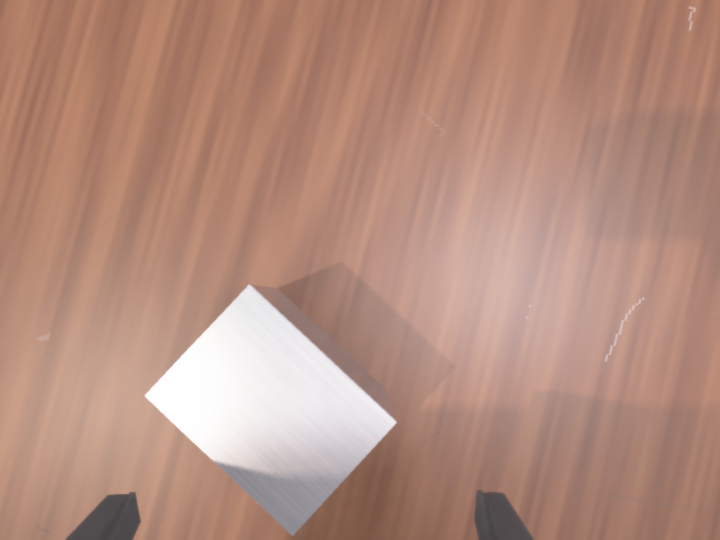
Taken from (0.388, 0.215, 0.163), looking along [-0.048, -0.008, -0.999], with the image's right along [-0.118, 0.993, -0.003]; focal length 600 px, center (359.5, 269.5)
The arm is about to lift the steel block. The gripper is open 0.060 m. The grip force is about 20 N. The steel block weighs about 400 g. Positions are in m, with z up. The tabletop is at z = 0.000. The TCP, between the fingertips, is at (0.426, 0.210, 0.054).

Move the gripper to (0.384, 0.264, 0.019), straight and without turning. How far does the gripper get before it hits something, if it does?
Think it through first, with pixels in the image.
Path of the gripper's tip: (306, 505) to (564, 304)
Height above the table: 0.054 m to 0.019 m
After 0.027 m, a finger hits the steel block at (263, 436).
Answer: About 0.027 m
